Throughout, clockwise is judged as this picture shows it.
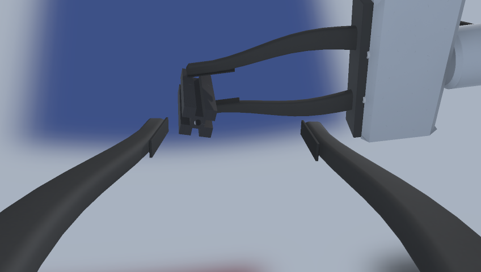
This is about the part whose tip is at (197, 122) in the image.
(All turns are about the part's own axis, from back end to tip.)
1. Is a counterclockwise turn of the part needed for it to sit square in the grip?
yes
